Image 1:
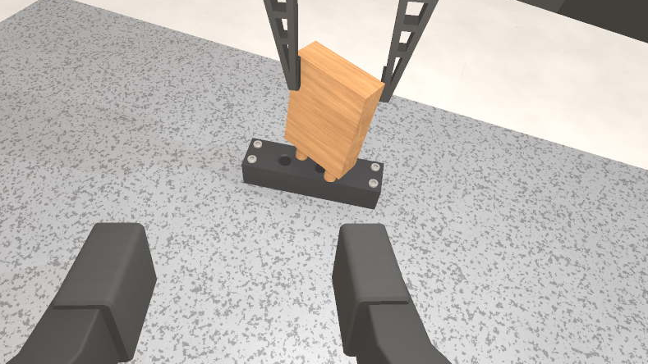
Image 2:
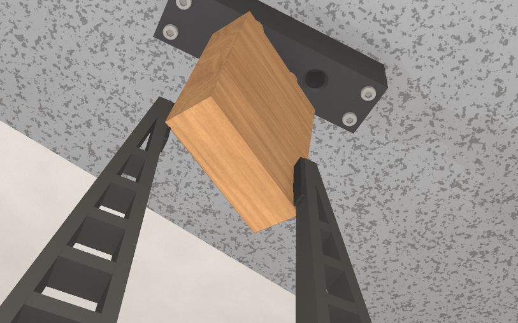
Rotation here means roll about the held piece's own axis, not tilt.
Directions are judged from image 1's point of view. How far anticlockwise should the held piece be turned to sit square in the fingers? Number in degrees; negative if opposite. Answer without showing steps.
29

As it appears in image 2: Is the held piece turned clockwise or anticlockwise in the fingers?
clockwise

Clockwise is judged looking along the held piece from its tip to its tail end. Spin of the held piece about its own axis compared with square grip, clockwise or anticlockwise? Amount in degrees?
29° anticlockwise

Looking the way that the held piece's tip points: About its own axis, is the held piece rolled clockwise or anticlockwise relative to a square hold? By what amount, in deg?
29° clockwise
